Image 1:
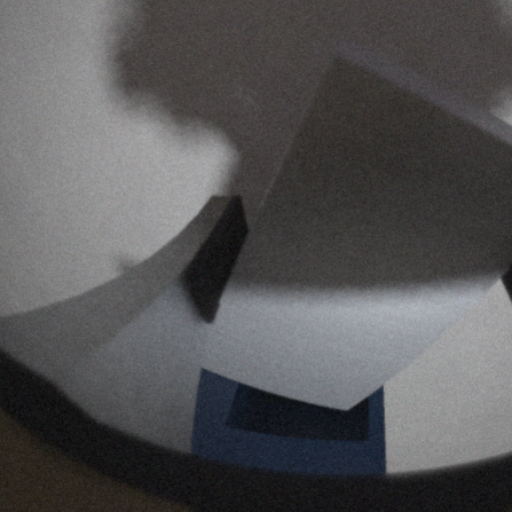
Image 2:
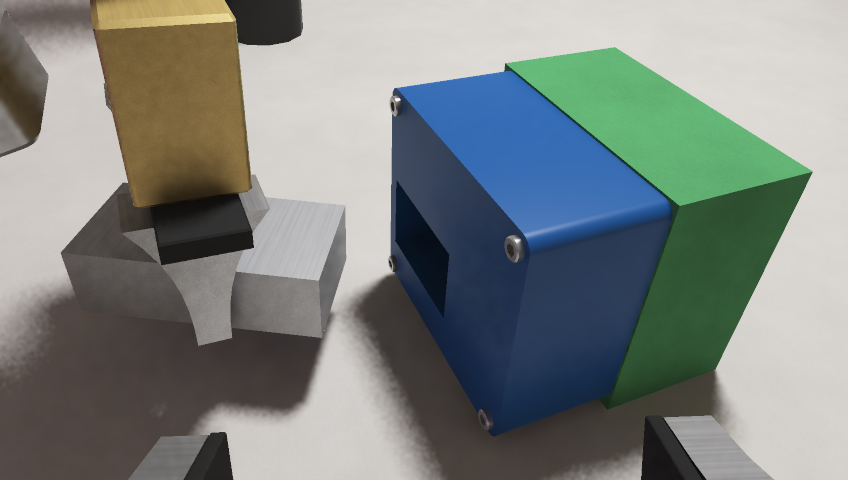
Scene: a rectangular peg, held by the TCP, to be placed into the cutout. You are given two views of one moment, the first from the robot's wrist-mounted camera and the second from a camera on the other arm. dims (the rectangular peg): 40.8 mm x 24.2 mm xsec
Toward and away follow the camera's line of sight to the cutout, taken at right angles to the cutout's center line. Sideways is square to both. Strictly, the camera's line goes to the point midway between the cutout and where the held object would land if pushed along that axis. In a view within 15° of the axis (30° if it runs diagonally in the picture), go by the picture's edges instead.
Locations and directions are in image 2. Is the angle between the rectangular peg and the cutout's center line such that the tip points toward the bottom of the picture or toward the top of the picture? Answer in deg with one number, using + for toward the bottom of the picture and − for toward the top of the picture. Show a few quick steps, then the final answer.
Tip at [334, 268]
50 mm back along its center line: [188, 253]
If it were straight, that would be at [178, 306]
The difference has a component of 51.8 px toward the top of the picture
At about 3.09 px/mm, that's 51.8 / 3.09 = 16.8 mm
Its back end leans asin(16.8 / 50) = 20° that way, so its tip points toward the bottom of the picture
Final answer: +20

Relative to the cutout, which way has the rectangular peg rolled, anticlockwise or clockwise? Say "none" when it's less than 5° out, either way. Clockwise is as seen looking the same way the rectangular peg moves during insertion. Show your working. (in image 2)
Across its tip, its midline runs from [333, 240] to [334, 295]
Matched to the cutout, that would run from [332, 240] to [335, 295]
So it's rolled about 2° anticlockwise
Final answer: none

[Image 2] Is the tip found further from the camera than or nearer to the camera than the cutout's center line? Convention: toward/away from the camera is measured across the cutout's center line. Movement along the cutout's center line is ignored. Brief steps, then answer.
Image 2: tip at [334, 268], cutout at [419, 246]
Image 1: tip at [279, 355], cutout at [299, 401]
Let g be the gap along the axis, d the offset away from image 2's camera, and s the offset downward in image 2
s ≈ 0.4 mm
In image 2 it looks 29.5 mm out along the axis: 0.95 g + 0.33 d = 29.5
In image 1 it looks -1.2 mm across the axis (right is positive): 0.95 d - 0.31 s = -1.2
Solving: g = 31.4 mm, d = -1.1 mm
Final answer: nearer

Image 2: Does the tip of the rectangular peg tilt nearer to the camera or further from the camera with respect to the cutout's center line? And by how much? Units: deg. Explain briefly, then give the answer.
If it were straight, the rectangular peg would be seen about 79° from end-on
It's seen about 100° from end-on
Its back end leans 100 - 79 = 21° further from the camera, so its tip points nearer to the camera
Final answer: 21° nearer
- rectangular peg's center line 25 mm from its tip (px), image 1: [315, 310]
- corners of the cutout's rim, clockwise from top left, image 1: [244, 362], [368, 370], [368, 441], [225, 426]
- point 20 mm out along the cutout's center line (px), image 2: [365, 259]
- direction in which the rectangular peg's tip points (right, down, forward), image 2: [0.99, 0.10, -0.04]
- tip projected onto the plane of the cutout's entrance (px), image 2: [420, 247]
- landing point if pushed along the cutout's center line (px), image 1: [296, 402]

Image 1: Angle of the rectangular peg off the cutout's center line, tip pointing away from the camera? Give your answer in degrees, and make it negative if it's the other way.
+14

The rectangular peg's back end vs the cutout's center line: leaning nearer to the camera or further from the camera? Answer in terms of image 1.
nearer

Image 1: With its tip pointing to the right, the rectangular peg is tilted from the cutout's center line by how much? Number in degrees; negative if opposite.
-26

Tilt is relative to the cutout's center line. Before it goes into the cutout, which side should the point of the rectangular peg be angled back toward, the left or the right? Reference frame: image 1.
It should be angled back toward the right.
